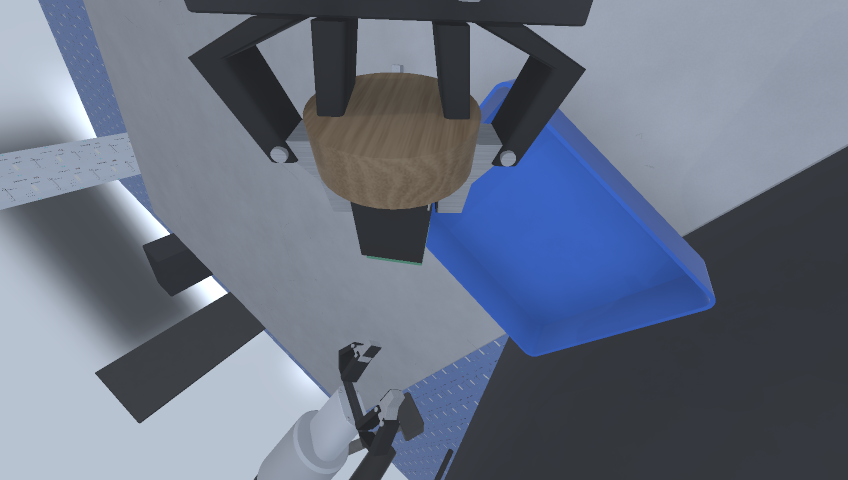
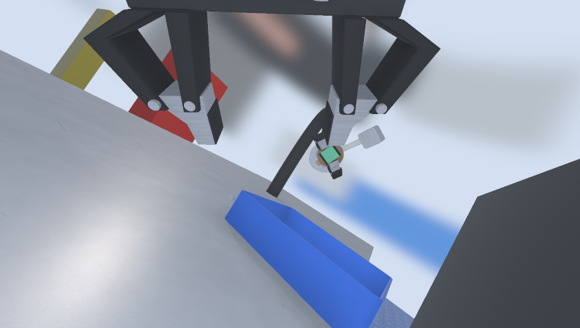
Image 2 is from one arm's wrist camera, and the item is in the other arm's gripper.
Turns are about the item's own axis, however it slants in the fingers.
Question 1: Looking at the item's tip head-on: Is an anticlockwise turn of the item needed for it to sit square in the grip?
No

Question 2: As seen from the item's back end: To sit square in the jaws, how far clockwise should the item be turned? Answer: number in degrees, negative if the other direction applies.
-10

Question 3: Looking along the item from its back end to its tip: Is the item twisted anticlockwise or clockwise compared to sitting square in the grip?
Clockwise
